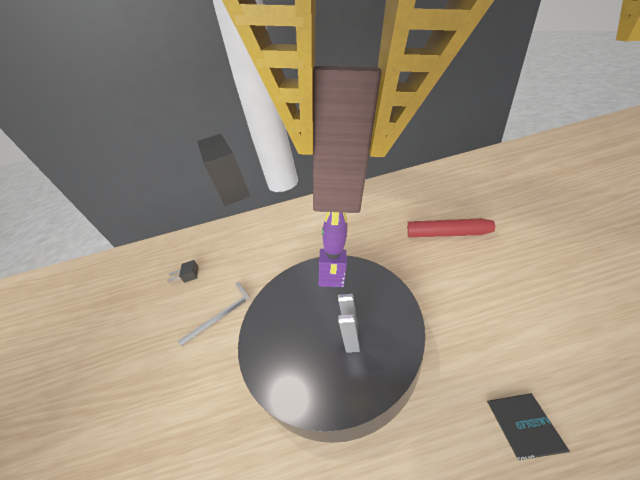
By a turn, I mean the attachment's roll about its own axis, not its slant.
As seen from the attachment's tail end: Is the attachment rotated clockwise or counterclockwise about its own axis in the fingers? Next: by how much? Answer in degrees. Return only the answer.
0°
